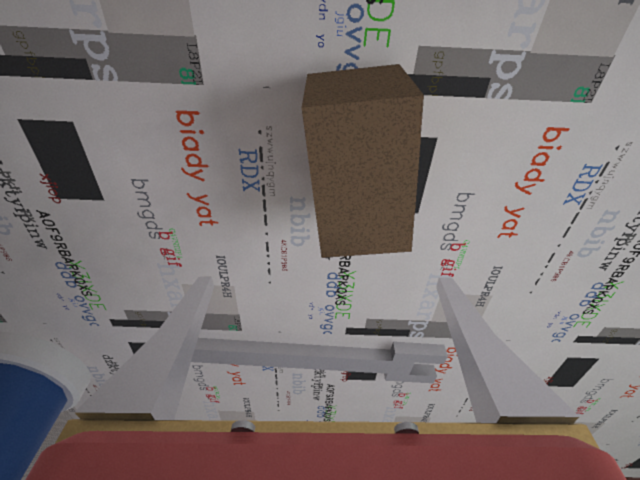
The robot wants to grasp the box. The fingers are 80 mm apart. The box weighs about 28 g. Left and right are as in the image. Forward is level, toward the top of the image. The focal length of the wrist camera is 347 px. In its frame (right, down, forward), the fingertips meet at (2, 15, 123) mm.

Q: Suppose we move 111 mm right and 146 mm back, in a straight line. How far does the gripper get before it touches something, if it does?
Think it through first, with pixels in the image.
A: Path of the gripper's tip: (324, 281) to (504, 453)
Height above the table: 71 mm to 71 mm
Nothing is in the way.
Answer: All the way

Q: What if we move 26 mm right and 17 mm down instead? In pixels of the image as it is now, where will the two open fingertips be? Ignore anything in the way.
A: (288, 250) and (492, 250)

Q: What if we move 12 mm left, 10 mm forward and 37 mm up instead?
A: (119, 356) and (434, 358)
